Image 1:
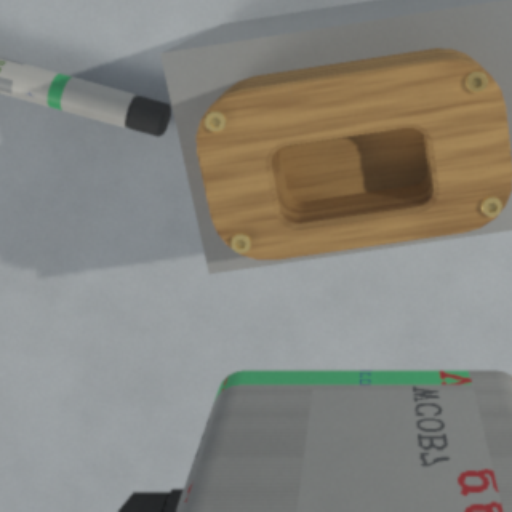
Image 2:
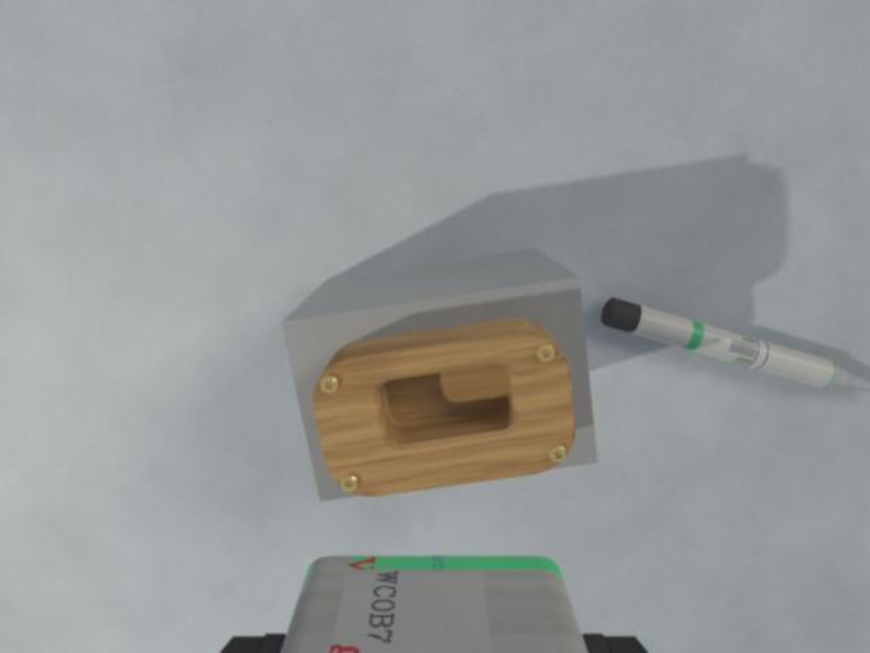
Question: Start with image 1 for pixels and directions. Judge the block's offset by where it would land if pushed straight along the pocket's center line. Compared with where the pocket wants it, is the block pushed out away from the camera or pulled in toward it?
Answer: Pushed out

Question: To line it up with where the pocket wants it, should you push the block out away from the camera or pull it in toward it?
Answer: Pull in

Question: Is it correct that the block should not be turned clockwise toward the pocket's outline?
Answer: Yes

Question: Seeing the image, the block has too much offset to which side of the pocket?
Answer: The right
